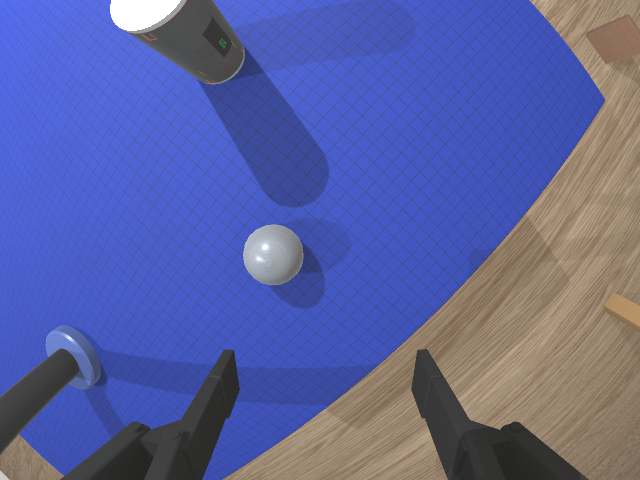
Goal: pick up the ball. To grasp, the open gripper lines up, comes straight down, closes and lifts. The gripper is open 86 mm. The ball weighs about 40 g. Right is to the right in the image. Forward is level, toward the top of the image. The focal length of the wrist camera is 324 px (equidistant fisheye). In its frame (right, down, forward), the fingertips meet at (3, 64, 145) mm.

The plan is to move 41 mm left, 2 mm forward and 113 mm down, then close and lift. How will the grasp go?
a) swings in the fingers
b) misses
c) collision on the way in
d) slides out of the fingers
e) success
d

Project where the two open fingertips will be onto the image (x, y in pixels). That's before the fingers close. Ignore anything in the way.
(223, 286) and (327, 287)

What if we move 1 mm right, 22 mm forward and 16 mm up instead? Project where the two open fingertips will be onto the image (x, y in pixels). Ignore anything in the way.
(225, 349) and (431, 349)

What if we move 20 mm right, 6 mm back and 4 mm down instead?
(279, 377) and (446, 372)

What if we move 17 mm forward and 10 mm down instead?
(238, 331) and (413, 331)

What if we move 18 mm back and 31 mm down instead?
(253, 366) and (397, 366)
